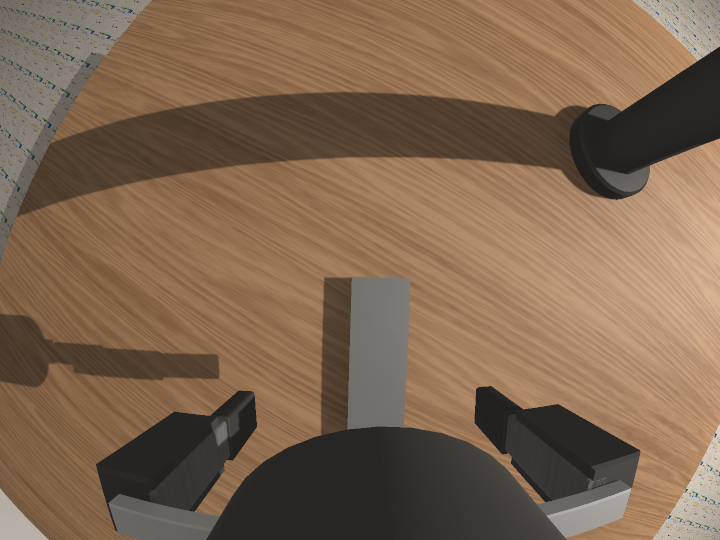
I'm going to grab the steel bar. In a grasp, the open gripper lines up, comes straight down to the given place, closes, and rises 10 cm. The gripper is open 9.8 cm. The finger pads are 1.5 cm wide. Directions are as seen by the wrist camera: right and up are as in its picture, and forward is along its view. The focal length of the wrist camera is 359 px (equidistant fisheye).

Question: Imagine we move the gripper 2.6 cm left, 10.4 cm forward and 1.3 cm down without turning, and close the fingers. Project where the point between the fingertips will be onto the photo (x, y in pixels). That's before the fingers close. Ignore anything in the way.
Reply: (328, 372)

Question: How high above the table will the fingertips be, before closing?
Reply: 0.8 cm

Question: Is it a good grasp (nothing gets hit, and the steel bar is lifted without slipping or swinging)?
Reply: No.

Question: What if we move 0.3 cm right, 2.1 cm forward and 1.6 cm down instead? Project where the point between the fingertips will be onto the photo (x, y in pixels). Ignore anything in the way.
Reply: (371, 425)

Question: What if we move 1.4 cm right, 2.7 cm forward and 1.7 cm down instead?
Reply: (391, 422)

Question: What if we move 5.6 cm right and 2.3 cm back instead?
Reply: (508, 425)

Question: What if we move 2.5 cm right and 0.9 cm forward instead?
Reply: (419, 402)
